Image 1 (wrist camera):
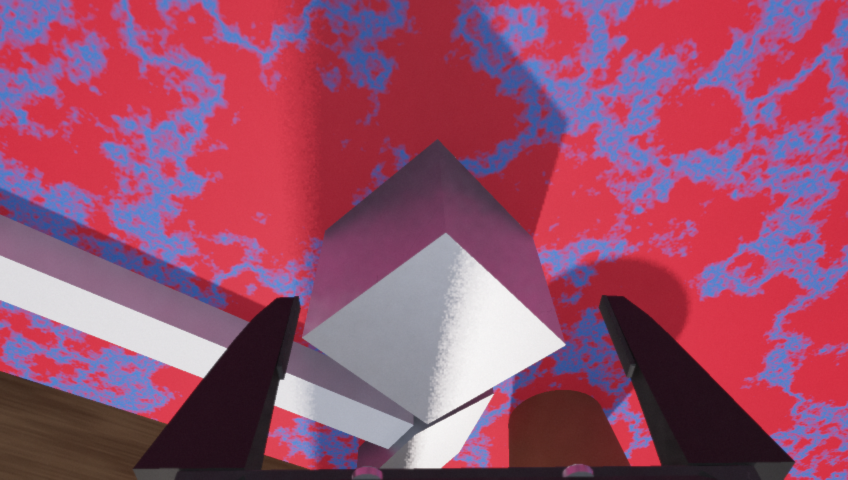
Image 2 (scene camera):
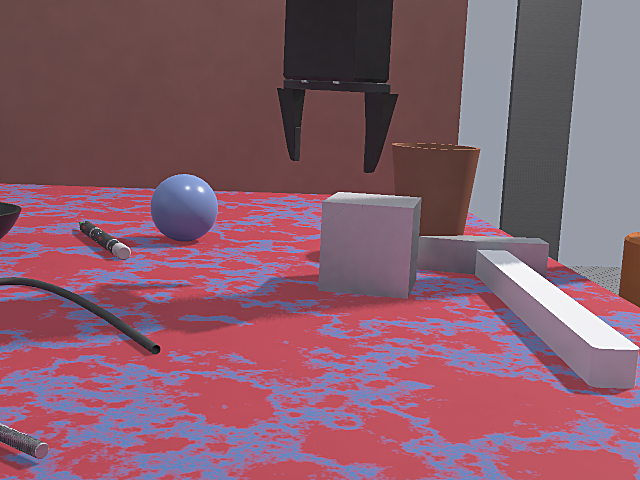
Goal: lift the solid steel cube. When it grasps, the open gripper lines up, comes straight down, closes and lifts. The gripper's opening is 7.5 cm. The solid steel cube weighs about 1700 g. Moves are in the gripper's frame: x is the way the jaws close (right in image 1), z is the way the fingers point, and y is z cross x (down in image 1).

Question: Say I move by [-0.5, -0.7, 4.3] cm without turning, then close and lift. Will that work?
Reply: No.

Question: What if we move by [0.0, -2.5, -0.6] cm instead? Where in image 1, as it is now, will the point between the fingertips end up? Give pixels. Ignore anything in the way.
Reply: [457, 234]

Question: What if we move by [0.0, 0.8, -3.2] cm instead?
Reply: [458, 431]

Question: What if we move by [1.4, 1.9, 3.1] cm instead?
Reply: [486, 282]
